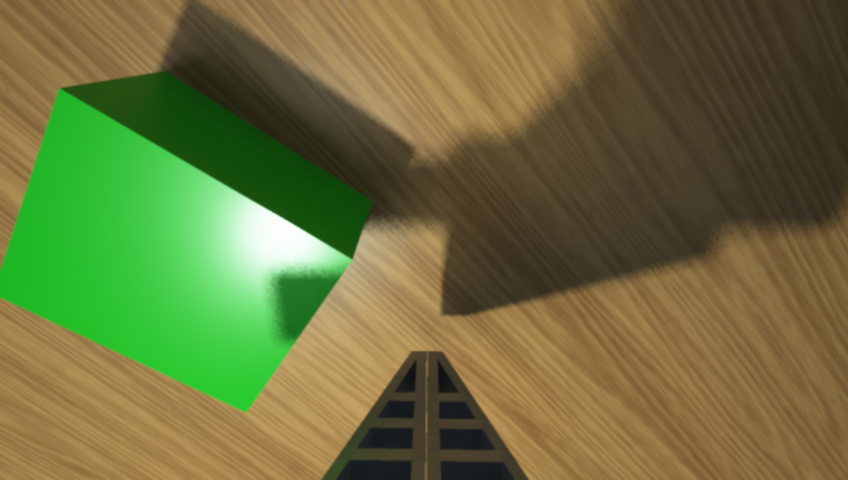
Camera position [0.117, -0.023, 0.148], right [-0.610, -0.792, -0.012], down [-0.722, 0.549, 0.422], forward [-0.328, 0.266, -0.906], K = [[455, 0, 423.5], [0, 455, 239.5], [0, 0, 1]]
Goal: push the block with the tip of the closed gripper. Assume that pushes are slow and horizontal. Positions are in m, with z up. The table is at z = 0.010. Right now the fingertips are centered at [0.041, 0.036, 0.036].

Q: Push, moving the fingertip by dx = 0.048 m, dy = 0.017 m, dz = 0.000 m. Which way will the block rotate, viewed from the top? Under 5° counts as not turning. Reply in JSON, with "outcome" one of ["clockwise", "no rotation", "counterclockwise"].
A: {"outcome": "no rotation"}

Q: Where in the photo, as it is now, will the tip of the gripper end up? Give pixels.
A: [277, 291]

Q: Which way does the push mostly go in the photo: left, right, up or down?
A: left

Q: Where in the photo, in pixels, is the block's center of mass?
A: [205, 241]

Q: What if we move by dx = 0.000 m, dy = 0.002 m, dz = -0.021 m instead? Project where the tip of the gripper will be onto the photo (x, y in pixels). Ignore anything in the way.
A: [423, 330]

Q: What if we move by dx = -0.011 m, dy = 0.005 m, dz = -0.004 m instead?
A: [435, 389]

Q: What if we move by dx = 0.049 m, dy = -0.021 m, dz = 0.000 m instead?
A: [379, 213]
